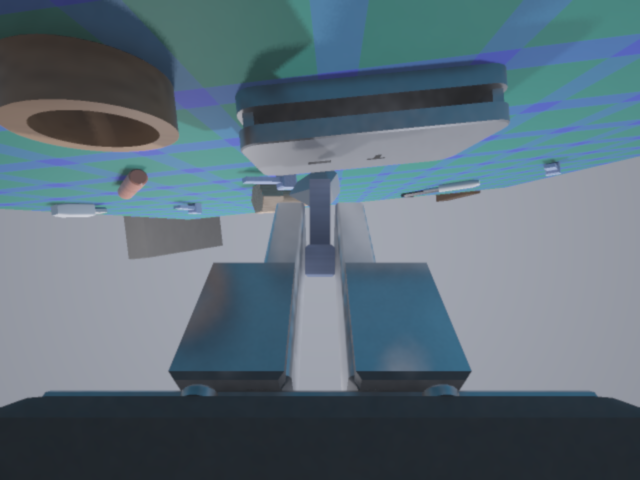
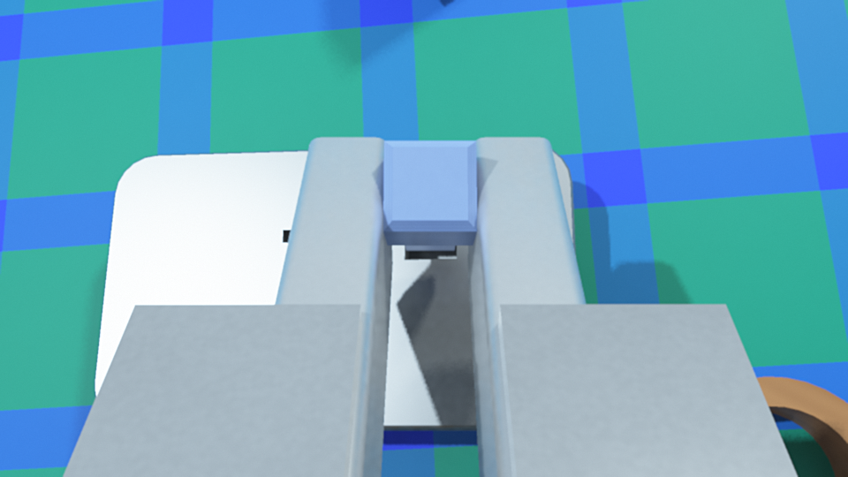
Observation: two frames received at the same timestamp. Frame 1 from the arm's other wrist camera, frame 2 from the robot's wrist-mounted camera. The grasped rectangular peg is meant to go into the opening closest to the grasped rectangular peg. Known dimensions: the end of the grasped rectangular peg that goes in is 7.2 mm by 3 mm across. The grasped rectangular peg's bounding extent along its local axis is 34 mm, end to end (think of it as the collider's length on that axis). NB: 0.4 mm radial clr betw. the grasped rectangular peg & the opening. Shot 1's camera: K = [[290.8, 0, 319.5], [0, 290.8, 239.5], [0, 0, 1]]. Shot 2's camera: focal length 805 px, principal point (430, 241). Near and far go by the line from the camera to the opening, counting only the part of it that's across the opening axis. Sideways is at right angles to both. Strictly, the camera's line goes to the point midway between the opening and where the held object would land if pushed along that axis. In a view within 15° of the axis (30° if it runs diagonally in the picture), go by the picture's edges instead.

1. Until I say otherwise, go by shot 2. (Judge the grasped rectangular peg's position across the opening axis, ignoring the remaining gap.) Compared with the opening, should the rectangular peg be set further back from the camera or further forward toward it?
Further back
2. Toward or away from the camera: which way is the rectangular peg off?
Toward the camera
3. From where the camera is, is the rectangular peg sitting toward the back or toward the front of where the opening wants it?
front
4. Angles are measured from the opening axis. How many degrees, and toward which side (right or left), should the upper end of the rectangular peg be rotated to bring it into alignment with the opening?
3.6° to the left
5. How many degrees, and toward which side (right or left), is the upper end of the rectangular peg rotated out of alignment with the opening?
3.6° to the right
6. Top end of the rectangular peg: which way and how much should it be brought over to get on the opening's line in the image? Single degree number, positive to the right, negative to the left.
-3.6°
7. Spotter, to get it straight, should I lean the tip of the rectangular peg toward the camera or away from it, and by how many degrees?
Toward the camera, 6.0°
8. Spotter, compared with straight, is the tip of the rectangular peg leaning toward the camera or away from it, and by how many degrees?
Away from the camera, 6.0°
